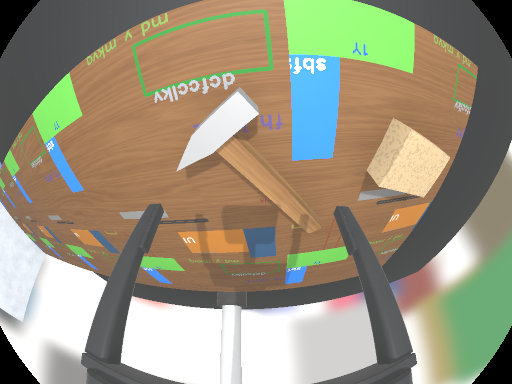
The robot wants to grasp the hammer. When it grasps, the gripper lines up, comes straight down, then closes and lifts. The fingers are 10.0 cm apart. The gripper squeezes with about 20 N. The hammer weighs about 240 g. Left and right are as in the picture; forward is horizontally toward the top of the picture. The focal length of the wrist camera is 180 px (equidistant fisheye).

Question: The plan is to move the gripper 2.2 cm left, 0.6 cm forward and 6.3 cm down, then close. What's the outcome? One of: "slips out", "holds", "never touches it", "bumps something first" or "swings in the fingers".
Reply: holds

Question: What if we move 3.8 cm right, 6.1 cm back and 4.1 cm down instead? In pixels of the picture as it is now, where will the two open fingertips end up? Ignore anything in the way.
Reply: [237, 220] and [337, 219]

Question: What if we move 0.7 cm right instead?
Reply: [172, 207] and [344, 209]
